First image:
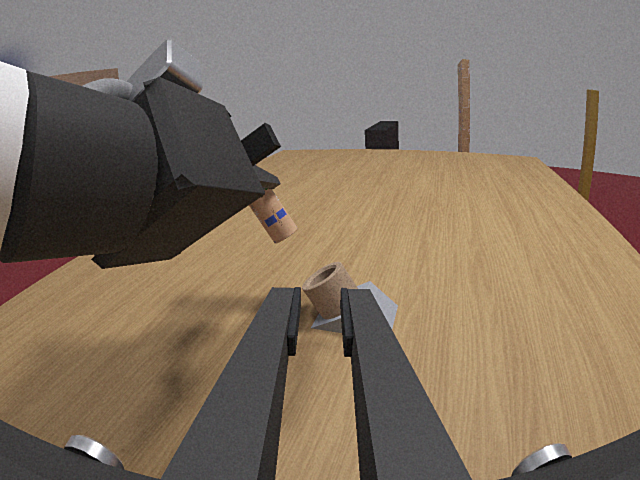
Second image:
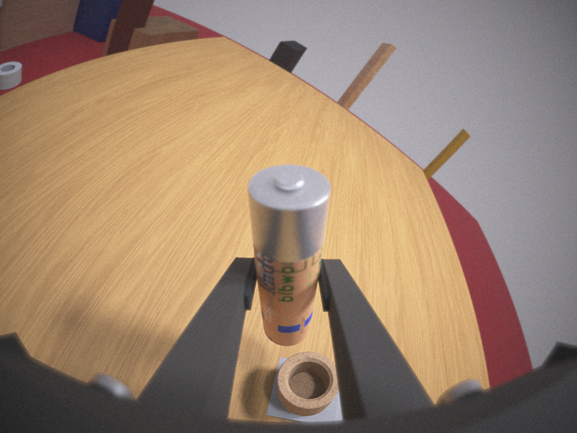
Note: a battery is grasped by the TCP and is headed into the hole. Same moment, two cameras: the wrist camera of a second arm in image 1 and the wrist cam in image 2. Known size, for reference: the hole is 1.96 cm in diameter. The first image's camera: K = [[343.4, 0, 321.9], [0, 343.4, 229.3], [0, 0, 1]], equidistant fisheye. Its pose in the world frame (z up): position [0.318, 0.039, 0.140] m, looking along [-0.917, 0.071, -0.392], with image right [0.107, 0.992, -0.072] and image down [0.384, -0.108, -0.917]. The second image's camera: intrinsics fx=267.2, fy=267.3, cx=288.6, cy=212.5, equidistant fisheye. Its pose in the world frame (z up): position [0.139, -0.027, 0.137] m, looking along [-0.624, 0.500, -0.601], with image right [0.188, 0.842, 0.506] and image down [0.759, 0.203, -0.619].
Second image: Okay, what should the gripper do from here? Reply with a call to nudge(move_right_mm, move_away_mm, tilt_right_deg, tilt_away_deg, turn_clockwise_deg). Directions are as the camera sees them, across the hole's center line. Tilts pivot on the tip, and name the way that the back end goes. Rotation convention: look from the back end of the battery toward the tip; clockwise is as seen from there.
nudge(12.4, -11.9, 0, 1, 0)

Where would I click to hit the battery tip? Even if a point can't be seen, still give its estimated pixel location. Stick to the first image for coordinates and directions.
(286, 236)

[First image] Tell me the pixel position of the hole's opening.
(321, 275)

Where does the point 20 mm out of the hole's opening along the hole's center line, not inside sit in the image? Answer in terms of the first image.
(303, 249)

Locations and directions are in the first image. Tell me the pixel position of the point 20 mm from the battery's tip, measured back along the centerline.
(269, 210)

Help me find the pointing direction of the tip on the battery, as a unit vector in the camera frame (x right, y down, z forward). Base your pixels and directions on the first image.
[0.54, 0.82, 0.19]

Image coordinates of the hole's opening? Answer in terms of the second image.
(309, 379)

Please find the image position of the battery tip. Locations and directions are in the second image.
(286, 325)

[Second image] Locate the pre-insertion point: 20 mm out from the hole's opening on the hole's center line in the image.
(313, 365)

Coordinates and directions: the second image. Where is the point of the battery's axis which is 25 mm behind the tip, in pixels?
(287, 290)

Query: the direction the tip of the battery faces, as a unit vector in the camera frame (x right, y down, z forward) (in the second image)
[-0.01, 0.78, 0.62]

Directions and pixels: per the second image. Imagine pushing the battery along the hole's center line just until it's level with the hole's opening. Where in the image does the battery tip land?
(286, 354)

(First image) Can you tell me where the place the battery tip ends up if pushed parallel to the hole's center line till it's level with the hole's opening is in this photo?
(311, 273)

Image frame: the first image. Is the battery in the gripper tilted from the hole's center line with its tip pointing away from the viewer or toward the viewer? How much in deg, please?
1° away
